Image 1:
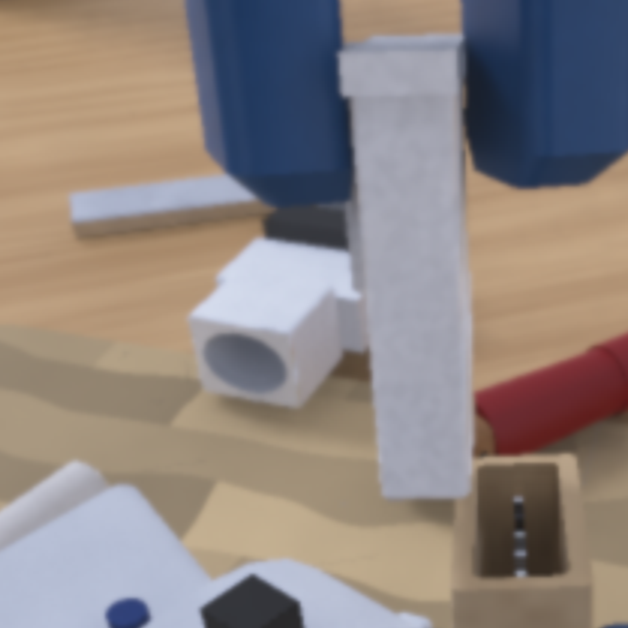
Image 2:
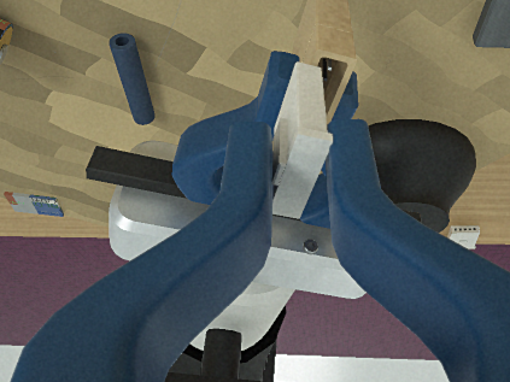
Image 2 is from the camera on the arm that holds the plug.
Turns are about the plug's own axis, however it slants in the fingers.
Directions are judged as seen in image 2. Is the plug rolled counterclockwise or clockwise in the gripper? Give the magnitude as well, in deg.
Clockwise, 17°
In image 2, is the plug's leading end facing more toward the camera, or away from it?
Away
